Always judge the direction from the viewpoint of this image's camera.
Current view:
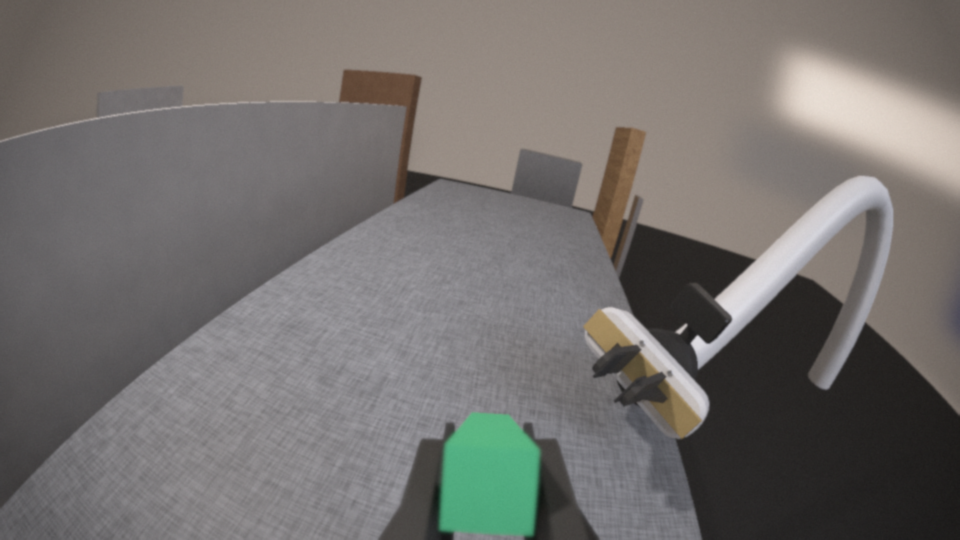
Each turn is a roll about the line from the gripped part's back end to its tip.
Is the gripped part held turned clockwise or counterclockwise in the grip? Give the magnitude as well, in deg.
3.8° clockwise
